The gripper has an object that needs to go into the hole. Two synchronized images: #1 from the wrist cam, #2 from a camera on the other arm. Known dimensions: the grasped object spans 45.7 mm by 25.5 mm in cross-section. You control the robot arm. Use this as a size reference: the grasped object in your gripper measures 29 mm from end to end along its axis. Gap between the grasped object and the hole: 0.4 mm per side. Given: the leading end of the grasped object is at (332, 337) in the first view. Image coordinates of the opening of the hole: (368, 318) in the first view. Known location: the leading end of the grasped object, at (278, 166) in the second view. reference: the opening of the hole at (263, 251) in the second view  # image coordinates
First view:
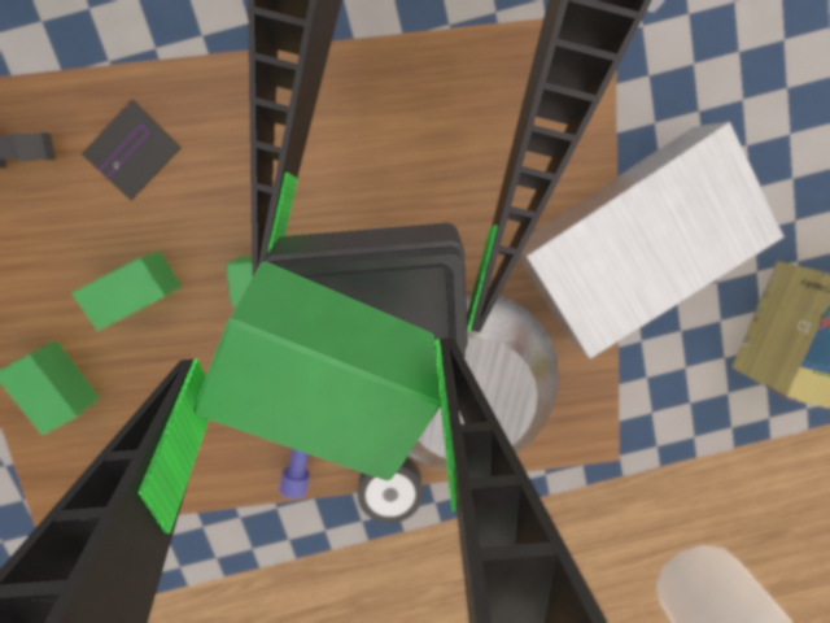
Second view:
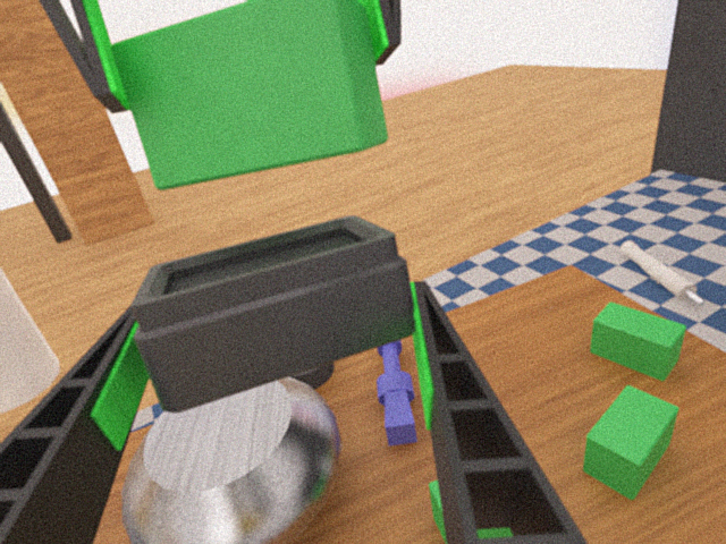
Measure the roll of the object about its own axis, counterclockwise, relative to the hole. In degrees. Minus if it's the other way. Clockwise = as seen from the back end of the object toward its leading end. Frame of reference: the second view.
-32

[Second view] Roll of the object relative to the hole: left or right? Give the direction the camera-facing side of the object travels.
Left

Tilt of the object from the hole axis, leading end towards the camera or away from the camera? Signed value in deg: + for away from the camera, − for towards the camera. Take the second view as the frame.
-1

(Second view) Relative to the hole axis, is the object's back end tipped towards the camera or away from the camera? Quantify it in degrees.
Away, 1 degree

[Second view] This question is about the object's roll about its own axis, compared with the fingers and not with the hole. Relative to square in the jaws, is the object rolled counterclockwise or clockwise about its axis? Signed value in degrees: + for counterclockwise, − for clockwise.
-32

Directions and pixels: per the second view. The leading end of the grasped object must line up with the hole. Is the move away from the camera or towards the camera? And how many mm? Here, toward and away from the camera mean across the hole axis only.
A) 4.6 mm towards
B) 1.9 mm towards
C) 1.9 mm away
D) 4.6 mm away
D

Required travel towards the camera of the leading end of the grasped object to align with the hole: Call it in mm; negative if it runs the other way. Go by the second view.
-4.6

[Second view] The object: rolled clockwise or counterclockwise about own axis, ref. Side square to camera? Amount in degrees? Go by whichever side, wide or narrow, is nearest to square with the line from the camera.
Clockwise, 25 degrees
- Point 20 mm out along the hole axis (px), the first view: (364, 355)
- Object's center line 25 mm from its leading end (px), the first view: (319, 399)
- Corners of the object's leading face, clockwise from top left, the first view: (265, 262), (431, 334), (390, 401), (233, 340)
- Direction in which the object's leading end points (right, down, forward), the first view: [-0.02, -0.48, 0.88]
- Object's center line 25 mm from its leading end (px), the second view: (247, 42)
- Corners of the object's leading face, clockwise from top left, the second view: (159, 191), (219, 175), (386, 143), (360, 152)
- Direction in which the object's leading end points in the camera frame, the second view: [0.19, 0.94, 0.28]
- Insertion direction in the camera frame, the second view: [0.19, 0.93, 0.31]
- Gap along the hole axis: 18.8 mm
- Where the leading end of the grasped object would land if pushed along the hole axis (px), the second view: (298, 247)
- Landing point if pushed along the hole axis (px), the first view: (339, 304)

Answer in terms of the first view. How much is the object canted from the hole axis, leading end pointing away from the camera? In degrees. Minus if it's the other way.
-1
